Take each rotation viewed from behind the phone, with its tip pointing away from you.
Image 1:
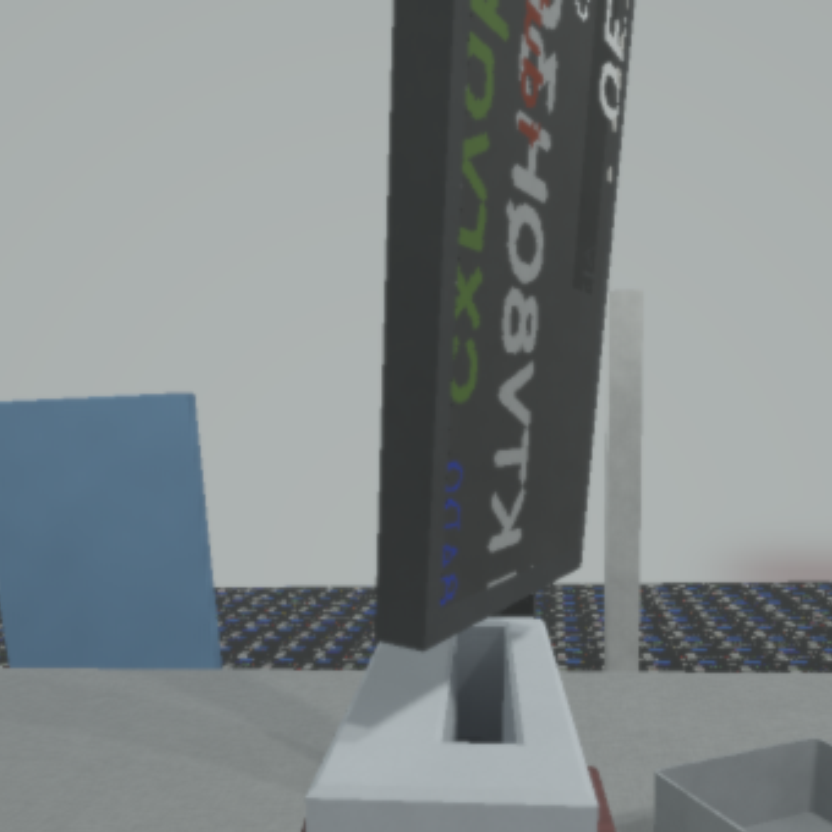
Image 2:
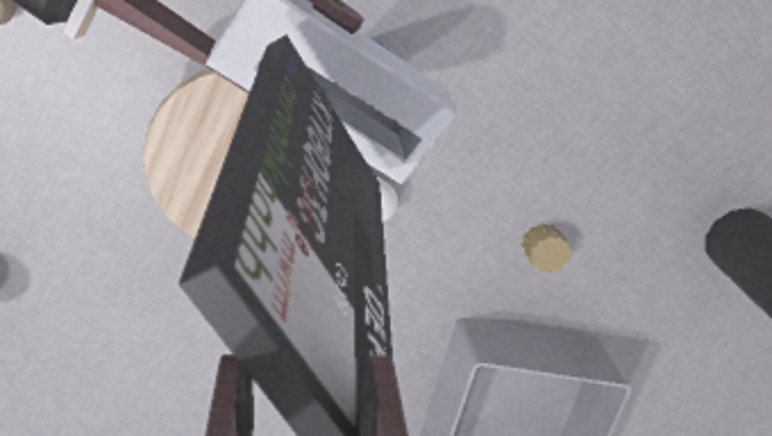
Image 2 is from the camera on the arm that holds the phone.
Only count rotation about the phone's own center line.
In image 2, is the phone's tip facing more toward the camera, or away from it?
away

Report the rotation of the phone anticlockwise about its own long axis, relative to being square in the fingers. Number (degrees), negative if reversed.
+31
